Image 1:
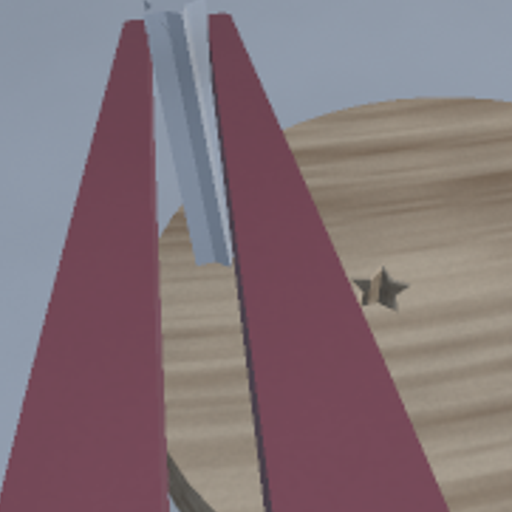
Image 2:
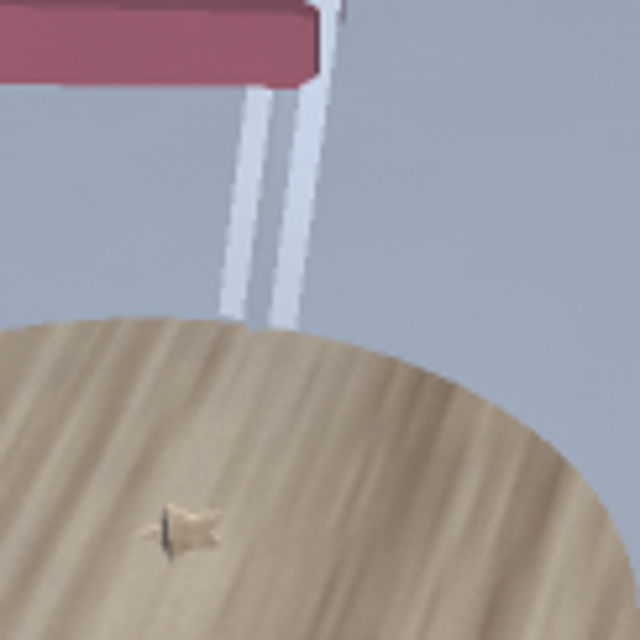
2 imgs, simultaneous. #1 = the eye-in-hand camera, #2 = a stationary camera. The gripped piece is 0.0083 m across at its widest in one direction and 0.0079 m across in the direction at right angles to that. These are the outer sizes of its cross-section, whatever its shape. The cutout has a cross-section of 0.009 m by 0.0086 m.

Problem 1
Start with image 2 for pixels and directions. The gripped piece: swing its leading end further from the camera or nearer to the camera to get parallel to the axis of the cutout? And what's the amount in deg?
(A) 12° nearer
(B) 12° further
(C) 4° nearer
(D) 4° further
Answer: D
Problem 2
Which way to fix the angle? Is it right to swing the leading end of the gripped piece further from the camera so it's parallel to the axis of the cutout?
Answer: yes
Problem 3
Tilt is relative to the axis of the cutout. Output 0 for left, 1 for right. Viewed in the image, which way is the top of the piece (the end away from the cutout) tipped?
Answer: 1
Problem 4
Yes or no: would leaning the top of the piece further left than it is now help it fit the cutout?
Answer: yes
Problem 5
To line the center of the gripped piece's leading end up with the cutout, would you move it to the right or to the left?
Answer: left
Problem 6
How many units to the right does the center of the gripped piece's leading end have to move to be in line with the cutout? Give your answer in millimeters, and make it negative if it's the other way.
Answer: -9.1
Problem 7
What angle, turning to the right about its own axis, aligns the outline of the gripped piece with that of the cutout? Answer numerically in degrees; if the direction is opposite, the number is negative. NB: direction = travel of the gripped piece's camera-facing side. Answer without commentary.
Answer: 0
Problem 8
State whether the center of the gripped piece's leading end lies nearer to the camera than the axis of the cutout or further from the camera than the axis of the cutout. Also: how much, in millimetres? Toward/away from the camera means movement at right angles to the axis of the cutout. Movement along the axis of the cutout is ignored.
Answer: further, 22.9 mm
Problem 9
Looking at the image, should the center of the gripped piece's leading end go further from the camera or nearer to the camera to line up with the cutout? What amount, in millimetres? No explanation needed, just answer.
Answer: nearer, 22.9 mm
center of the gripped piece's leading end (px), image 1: (219, 251)
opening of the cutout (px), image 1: (379, 289)
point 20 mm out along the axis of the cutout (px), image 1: (390, 199)
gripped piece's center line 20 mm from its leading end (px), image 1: (197, 141)
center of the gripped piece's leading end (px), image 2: (260, 315)
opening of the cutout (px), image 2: (183, 531)
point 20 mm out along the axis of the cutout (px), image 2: (173, 365)
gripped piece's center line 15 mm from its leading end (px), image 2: (276, 188)
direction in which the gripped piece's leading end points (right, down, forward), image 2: [-0.12, 0.88, 0.46]
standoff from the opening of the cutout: 10.5 mm
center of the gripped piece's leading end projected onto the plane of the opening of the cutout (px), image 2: (263, 398)
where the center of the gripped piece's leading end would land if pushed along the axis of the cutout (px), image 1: (221, 295)
